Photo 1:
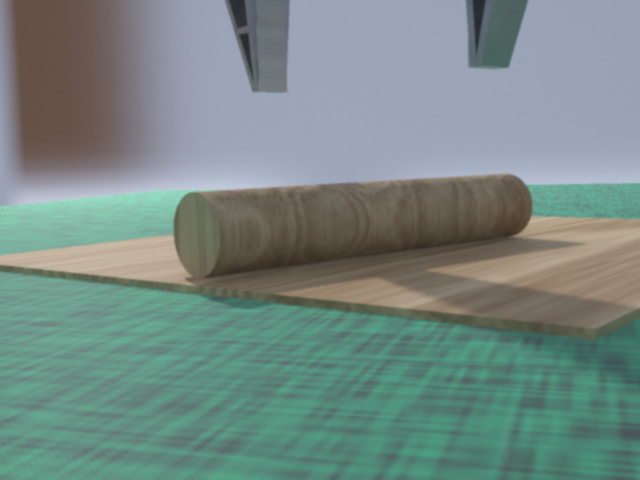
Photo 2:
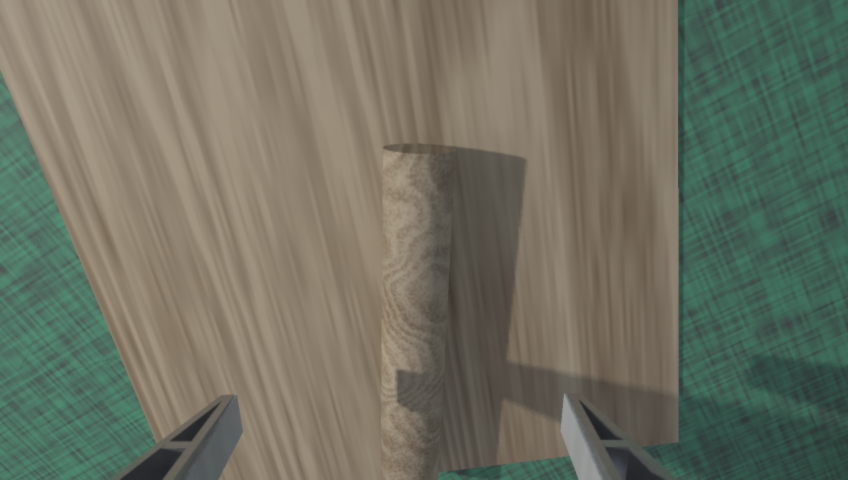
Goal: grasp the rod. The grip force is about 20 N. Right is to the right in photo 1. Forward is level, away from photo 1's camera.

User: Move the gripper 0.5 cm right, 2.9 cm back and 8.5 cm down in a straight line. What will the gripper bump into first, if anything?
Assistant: The table
